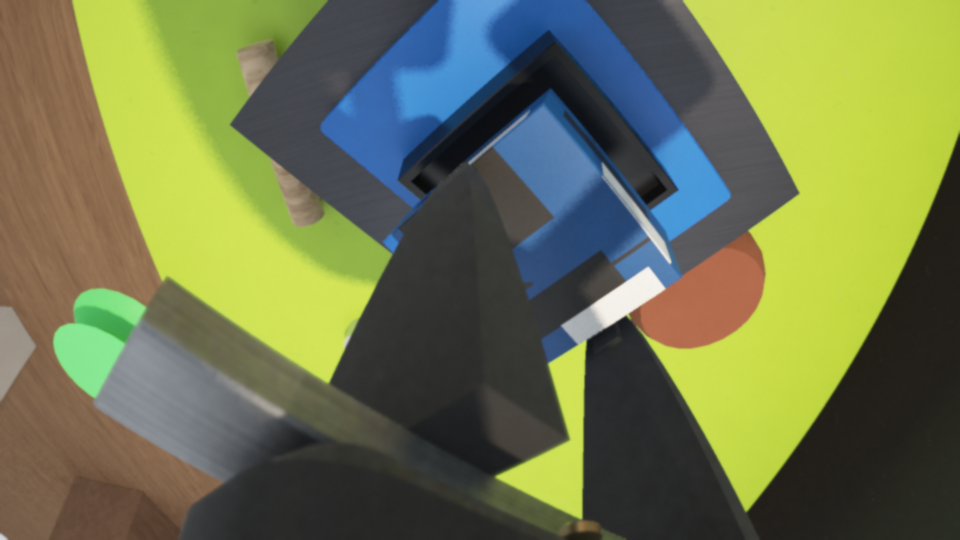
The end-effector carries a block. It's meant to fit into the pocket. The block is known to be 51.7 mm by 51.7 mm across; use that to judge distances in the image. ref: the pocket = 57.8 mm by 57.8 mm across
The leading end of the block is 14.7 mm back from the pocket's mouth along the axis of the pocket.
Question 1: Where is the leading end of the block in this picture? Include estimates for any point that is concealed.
(540, 215)
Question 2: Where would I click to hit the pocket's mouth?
(543, 184)
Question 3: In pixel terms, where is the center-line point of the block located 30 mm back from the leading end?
(530, 257)
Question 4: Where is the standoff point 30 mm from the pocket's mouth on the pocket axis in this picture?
(554, 239)
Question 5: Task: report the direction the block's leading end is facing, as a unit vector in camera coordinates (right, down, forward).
[0.18, -0.43, 0.89]
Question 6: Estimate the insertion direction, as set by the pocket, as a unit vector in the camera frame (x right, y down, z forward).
[0.00, -0.61, 0.79]
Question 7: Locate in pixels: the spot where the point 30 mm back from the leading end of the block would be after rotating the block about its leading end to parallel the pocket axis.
(551, 281)
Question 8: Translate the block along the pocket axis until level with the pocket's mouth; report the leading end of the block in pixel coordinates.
(535, 190)
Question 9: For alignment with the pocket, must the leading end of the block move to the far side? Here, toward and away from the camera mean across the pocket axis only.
No
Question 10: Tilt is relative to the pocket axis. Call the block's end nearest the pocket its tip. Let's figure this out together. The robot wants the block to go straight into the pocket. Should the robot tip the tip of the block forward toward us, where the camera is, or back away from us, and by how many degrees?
Forward toward us, 14 degrees.
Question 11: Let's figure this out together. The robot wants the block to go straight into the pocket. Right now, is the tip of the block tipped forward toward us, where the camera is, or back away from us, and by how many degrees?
Back away from us, 14 degrees.
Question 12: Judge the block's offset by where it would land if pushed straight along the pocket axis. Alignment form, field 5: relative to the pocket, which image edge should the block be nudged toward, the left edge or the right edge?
Right edge
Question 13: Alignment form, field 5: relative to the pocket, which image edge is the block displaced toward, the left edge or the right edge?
Left edge
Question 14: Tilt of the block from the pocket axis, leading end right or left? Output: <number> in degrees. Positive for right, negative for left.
7
